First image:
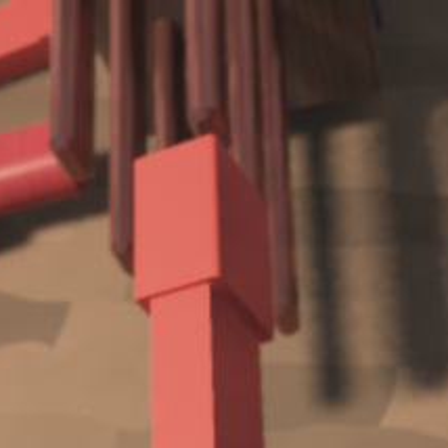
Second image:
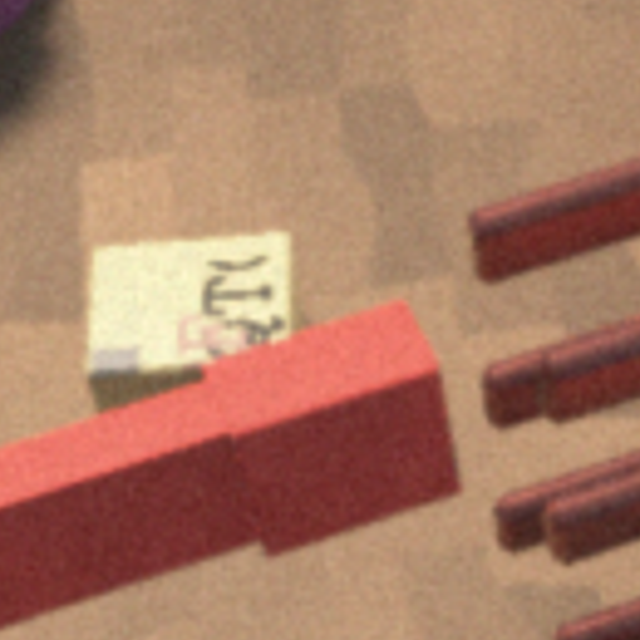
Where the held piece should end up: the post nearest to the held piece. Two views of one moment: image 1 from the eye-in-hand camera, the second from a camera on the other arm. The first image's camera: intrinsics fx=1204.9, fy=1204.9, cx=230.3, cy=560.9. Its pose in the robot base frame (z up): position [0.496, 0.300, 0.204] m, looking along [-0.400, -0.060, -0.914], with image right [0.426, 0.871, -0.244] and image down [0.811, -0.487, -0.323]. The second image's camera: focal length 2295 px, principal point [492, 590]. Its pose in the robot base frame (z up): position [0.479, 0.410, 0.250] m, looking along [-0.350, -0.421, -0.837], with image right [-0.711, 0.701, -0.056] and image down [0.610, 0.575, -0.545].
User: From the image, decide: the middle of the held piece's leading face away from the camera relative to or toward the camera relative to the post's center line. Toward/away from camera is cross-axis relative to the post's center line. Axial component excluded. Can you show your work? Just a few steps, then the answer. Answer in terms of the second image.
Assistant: The second image: leading end at [434, 397], post at [540, 391]
The first image: leading end at [203, 184], post at [209, 137]
Let g be the gap along the axis, d the offset away from the second image's camera, and s the offset downward in the second image
s ≈ -2.5 mm
In the second image it looks 9.2 mm out along the axis: 0.98 g + 0.19 d = 9.2
In the first image it looks 5.2 mm out along the axis: 0.77 g + 0.58 d + 0.25 s = 5.2
Solving: g = 10.0 mm, d = -3.3 mm
Answer: toward
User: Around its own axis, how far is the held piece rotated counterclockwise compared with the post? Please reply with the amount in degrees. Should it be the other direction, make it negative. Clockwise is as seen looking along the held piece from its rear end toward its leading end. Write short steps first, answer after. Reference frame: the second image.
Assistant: Across its leading end, its midline runs from [421, 330] to [445, 460]
Matched to the post, that would run from [427, 341] to [440, 449]
So it's rolled about 11° counterclockwise
Answer: 11
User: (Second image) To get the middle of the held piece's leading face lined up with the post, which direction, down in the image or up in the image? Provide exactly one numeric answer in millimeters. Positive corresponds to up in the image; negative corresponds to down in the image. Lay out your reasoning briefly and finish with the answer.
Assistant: Leading end at [434, 397], post at [540, 391]
Gap along the axis ≈ 10.0 mm
Pushed straight on, it lands at [538, 363]
Its miss has a component of 27.8 px up in the image
Scale that way ≈ 11.04 px/mm
Offset = 27.8 / 11.04 = 2.5 mm
Answer: -2.5
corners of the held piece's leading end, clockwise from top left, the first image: [131, 159], [214, 131], [269, 207], [192, 231]
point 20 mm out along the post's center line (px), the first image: [214, 274]
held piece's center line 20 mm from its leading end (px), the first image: [207, 330]
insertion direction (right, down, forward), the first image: [-0.03, -0.94, 0.34]
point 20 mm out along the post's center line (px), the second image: [334, 460]
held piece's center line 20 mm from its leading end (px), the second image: [221, 467]
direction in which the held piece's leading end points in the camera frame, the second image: [0.94, -0.32, 0.15]
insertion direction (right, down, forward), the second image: [0.94, -0.32, 0.15]
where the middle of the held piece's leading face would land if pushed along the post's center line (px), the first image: [201, 115]
